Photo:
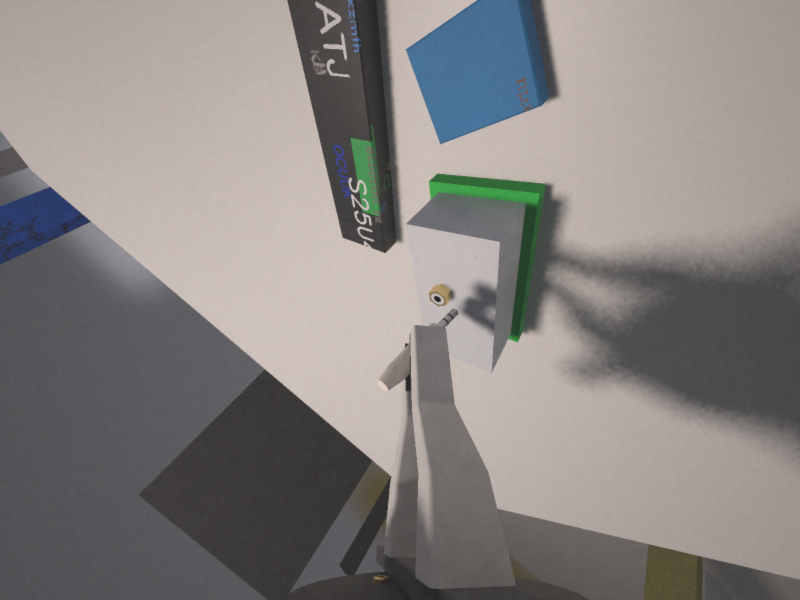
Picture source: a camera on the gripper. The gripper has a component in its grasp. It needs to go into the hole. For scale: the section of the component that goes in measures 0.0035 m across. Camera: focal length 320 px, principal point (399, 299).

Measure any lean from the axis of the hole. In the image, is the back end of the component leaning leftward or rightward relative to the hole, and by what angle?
Leftward, 8°
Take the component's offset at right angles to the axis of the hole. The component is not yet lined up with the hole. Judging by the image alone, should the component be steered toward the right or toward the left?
Toward the left
